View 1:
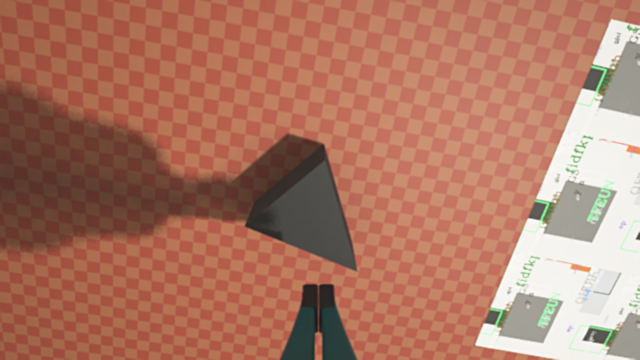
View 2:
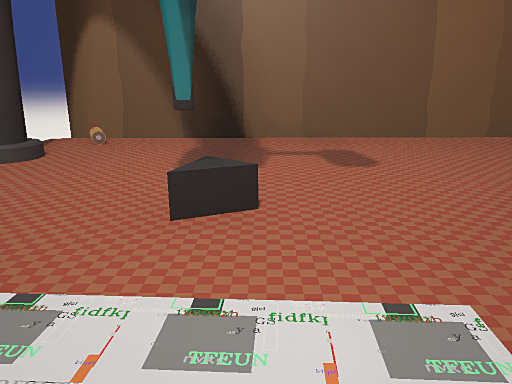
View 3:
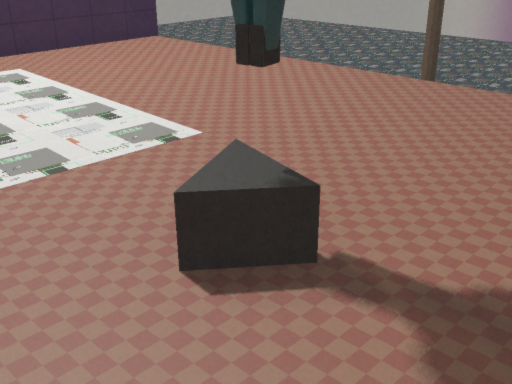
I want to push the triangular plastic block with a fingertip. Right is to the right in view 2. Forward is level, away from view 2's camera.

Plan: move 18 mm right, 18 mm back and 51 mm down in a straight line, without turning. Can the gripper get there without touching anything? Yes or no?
No
